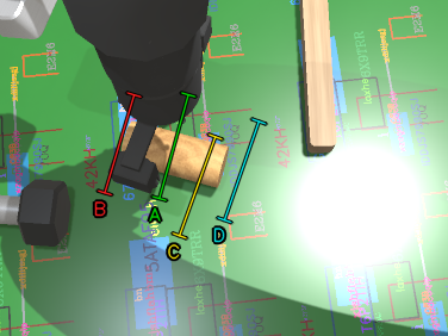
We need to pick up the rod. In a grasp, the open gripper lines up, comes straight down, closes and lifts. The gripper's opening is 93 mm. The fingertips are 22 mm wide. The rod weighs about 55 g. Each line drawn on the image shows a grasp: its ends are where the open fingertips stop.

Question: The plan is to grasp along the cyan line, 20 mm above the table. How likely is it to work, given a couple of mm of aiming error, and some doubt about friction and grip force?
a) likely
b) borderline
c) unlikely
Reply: c
